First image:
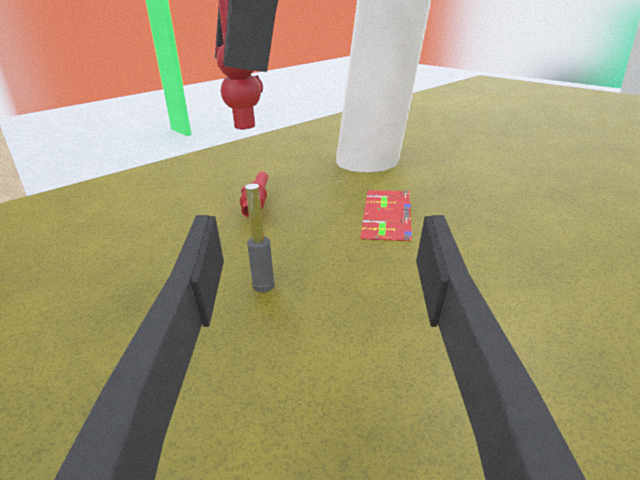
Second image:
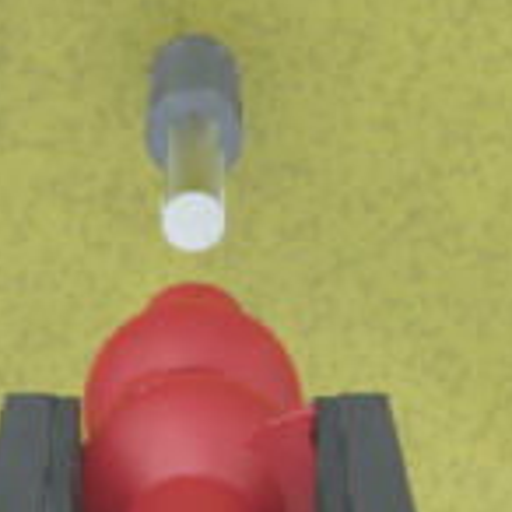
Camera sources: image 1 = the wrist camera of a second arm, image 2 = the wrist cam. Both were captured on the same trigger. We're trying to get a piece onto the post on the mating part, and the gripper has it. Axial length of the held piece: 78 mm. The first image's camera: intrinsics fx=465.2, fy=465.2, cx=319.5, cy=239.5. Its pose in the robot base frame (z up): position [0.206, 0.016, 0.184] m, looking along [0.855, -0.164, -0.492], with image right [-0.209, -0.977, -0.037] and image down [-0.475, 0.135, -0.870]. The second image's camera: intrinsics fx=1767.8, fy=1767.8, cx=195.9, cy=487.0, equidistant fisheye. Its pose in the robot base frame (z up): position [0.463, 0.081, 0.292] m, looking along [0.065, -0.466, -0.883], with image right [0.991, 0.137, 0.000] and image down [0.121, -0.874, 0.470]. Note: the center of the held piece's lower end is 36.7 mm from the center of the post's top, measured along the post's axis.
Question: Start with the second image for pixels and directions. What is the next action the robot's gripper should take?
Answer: It's lined up and straight, so slide it straight on.
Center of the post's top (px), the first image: x=252, y=186
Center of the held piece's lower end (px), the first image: x=245, y=126
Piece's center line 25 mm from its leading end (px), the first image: x=239, y=81
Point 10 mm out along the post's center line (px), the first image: x=250, y=170
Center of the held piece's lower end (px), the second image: x=193, y=332
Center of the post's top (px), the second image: x=193, y=221
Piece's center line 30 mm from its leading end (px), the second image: x=192, y=454
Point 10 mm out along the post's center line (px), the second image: x=193, y=248
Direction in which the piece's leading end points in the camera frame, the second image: [0.00, -0.47, 0.88]
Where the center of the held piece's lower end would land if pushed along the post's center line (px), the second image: x=193, y=221
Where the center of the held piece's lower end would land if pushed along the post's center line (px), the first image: x=252, y=186
